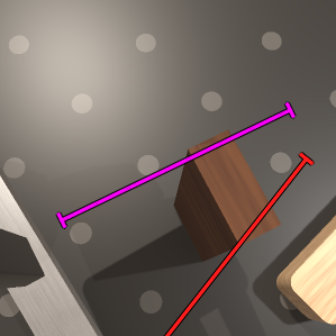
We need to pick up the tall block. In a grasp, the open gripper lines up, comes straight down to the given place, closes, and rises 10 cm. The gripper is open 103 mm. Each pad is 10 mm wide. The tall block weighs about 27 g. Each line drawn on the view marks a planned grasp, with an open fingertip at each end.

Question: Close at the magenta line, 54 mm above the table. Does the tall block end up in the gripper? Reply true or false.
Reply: false
